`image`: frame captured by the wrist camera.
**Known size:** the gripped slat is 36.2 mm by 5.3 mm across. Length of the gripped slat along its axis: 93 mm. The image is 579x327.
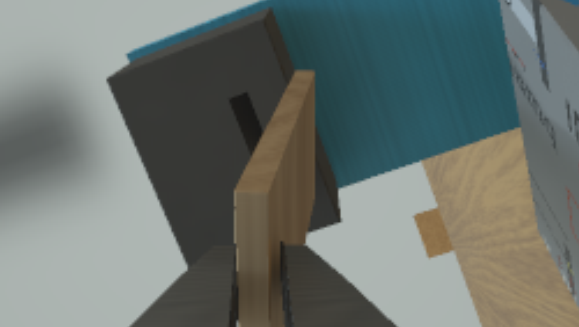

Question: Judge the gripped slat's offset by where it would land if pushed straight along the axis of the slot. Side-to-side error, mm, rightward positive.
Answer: 11.6 mm
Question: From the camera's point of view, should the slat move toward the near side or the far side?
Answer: Toward the far side.
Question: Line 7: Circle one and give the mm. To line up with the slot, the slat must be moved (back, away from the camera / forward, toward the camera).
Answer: Back, away from the camera, 8.3 mm
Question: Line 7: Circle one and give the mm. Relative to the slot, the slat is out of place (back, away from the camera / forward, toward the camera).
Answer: Forward, toward the camera, 8.3 mm
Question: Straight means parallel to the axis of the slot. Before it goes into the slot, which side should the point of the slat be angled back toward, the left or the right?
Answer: It should be angled back toward the left.
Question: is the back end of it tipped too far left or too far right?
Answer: left
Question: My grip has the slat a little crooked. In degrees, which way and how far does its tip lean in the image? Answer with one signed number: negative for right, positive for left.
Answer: -4°
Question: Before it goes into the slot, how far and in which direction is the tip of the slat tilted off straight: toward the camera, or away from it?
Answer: 3° toward the camera
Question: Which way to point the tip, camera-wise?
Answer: Away from the camera.
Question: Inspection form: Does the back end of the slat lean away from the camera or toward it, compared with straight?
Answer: The back end leans 3° away from the camera.
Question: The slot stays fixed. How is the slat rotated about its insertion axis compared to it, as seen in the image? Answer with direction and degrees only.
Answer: clockwise 20 degrees
